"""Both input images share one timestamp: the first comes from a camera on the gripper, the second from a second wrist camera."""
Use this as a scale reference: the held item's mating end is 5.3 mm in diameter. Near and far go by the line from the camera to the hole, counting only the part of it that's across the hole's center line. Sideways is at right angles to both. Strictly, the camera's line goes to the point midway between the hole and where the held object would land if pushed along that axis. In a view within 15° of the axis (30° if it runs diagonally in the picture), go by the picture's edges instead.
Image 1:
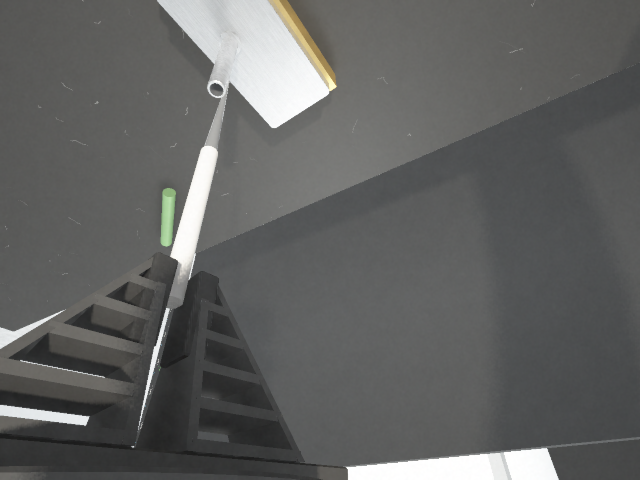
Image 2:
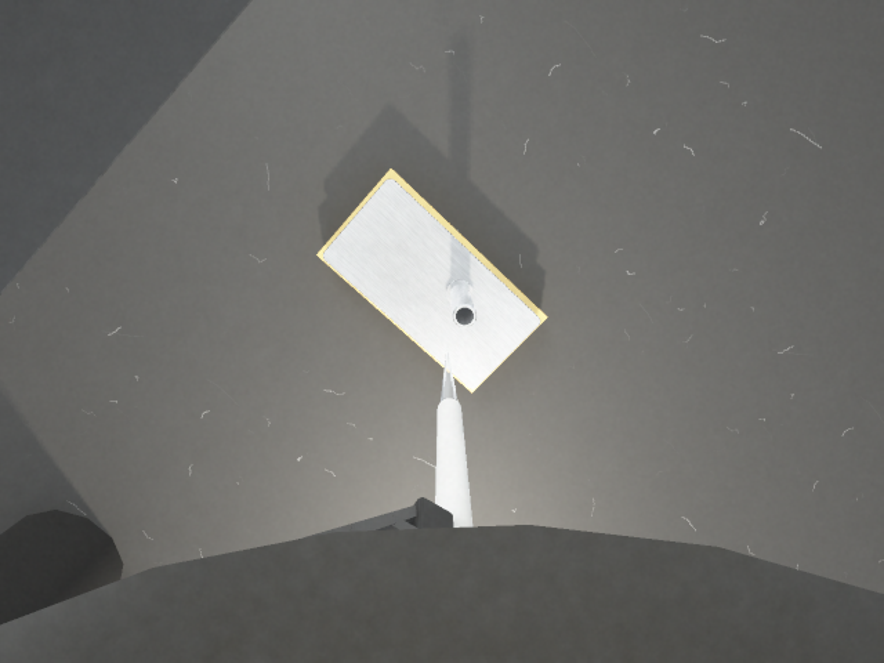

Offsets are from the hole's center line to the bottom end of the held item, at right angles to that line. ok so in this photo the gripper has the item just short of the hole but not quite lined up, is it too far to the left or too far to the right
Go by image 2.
too far to the left

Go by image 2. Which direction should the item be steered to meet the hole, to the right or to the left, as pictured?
It should be steered to the right.

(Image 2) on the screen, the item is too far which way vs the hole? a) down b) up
a
